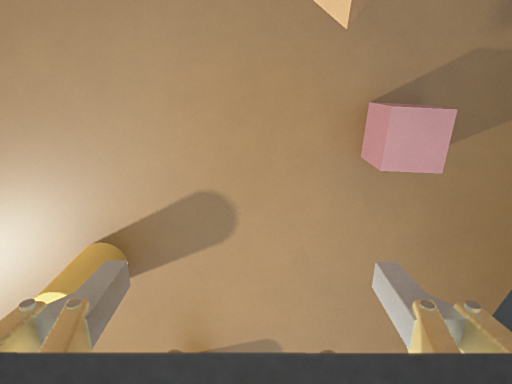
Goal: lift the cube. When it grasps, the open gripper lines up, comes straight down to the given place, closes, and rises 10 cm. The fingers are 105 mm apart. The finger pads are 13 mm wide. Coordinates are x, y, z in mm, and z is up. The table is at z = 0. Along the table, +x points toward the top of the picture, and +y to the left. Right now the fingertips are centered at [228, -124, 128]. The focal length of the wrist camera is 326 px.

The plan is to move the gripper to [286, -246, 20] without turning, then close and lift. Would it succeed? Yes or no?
Yes
